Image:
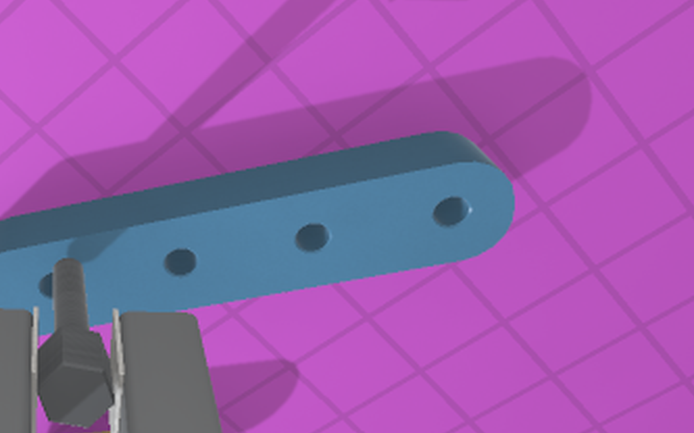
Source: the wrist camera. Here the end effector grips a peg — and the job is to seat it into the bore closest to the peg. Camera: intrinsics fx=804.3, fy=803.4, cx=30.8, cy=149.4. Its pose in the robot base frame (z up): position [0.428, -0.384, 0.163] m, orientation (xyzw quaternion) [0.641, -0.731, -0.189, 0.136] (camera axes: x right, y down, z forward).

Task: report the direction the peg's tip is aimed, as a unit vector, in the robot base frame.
[-0.14, 0.05, -0.99]
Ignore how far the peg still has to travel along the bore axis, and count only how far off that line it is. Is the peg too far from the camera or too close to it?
Too close to the camera, by 6.2 mm.
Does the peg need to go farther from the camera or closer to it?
Farther from the camera, by 6.2 mm.
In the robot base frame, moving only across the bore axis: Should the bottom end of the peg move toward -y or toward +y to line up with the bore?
+y
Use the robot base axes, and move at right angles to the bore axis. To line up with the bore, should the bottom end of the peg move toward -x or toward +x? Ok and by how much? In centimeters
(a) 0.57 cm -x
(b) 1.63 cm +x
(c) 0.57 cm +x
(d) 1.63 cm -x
a
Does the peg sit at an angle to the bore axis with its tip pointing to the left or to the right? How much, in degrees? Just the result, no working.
Left, 2 deg
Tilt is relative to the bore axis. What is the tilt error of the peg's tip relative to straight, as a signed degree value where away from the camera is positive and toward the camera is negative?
+8°
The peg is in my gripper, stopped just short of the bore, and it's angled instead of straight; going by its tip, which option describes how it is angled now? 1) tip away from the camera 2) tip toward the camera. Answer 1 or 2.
1
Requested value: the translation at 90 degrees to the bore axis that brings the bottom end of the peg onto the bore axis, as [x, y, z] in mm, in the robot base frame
[-5.7, 3.5, 0.0]
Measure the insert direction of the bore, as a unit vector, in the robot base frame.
[0.00, 0.00, -1.00]
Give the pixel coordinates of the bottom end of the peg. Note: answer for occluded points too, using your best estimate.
[68, 269]
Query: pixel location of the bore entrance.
[55, 286]
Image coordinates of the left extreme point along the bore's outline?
[40, 285]
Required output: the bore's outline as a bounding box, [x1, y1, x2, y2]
[40, 273, 71, 298]
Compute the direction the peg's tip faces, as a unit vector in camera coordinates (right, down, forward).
[0.01, -0.32, 0.95]
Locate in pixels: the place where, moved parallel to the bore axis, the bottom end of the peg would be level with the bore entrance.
[68, 264]
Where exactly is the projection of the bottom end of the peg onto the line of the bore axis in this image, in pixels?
[55, 292]
